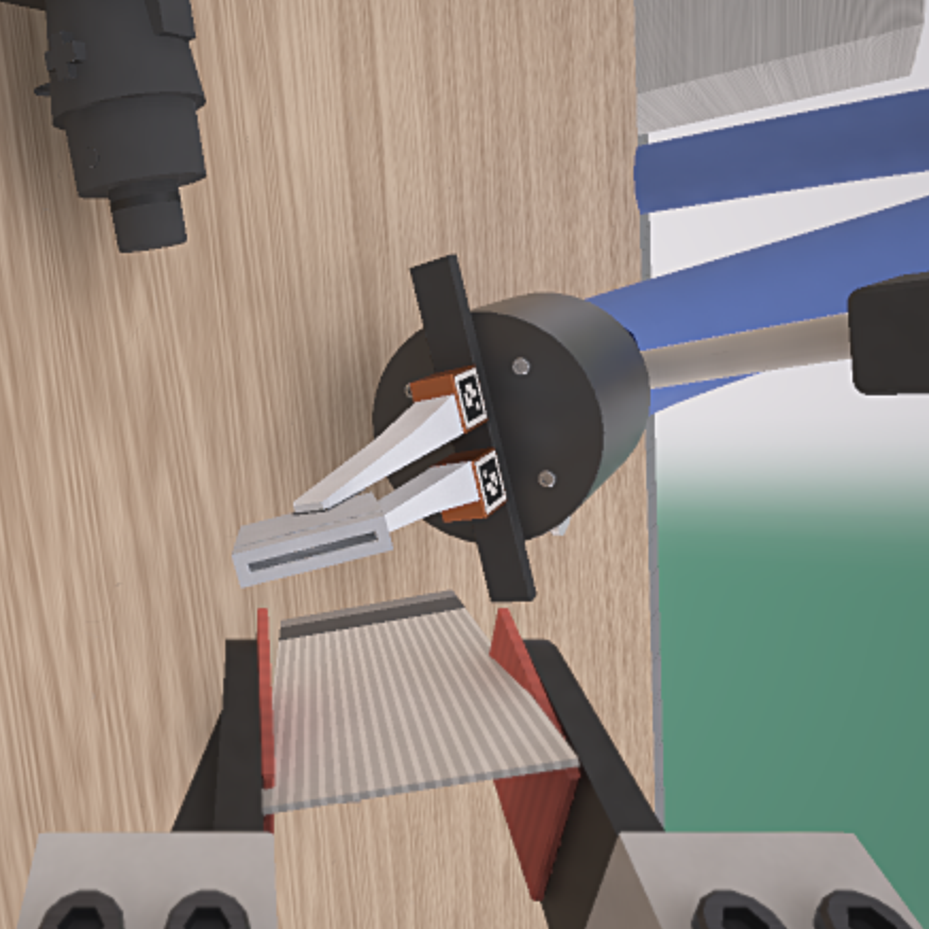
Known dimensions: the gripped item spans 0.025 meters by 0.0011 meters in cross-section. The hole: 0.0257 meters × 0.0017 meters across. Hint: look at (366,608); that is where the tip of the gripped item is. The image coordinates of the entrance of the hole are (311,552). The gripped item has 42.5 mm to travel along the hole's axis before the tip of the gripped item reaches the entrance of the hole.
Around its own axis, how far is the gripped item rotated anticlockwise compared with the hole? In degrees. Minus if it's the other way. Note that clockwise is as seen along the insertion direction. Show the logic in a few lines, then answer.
Across its tip, its midline runs from (282,623) to (452,593)
Matched to the hole, that would run from (283,628) to (451,587)
So it's rolled about 4° clockwise
Final answer: -4

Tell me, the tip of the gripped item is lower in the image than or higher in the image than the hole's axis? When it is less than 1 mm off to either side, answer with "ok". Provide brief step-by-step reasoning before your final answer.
Tip at (366,608), hole at (311,552)
Gap along the axis ≈ 42.5 mm
Pushed straight in, it lands at (348,543)
Its miss has a component of 9.9 px toward the top of the picture
Scale that way ≈ 4.99 px/mm
Offset = 9.9 / 4.99 = 2.0 mm
Final answer: higher

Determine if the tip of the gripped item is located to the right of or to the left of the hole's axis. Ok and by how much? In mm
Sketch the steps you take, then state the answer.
Tip at (366,608), hole at (311,552)
Gap along the axis ≈ 42.5 mm
Pushed straight in, it lands at (348,543)
Its miss has a component of 36.5 px to the right
Scale that way ≈ 5.13 px/mm
Offset = 36.5 / 5.13 = 7.1 mm
Final answer: right, 7.1 mm

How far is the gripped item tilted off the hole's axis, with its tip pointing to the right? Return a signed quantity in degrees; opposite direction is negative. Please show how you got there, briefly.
Tip at (366,608)
50 mm back along its center line: (405,752)
If it were straight, that would be at (414,782)
The difference has a component of 9.4 px to the left
At about 11.75 px/mm, that's 9.4 / 11.75 = 0.8 mm
Its back end leans asin(0.8 / 50) = 1° that way, so its tip points to the right
Final answer: 1

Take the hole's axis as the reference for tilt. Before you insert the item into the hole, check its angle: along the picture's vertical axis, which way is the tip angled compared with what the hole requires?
Down

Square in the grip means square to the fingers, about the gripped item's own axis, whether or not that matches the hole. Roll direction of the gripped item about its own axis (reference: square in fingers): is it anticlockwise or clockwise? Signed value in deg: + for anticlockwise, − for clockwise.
12
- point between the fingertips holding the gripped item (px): (376,667)
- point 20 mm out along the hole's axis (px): (313,579)
